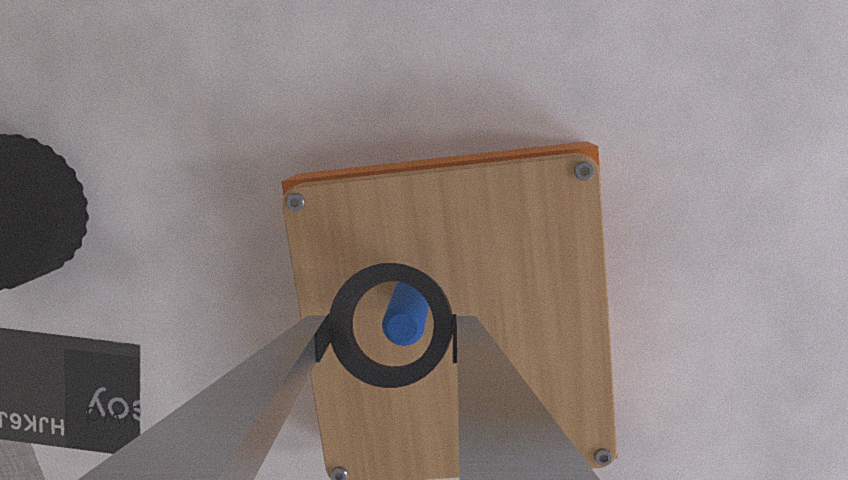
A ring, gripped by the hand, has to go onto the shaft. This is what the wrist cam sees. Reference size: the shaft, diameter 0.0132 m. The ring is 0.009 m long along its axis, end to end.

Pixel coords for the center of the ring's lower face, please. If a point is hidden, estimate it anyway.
(394, 323)
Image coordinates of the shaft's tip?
(402, 327)
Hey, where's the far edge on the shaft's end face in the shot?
(398, 341)
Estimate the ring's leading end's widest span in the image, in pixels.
119
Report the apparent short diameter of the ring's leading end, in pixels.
116
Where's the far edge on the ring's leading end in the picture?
(374, 379)
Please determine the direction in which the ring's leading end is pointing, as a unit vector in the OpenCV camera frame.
[0.10, 0.09, 0.99]
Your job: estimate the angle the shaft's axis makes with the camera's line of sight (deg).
21
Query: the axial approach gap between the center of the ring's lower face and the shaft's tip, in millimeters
18.9
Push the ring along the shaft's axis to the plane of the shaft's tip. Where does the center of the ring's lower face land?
(401, 302)
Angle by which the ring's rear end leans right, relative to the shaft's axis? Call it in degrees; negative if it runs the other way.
-7
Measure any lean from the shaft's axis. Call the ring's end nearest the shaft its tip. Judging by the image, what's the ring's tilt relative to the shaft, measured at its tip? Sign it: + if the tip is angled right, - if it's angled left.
7°
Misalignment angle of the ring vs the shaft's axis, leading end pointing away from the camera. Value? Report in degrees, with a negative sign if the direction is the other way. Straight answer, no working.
16
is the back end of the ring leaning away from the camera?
no
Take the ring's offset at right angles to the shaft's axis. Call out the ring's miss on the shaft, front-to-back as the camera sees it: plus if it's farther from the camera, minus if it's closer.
-7.8 mm
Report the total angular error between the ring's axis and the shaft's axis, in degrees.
18
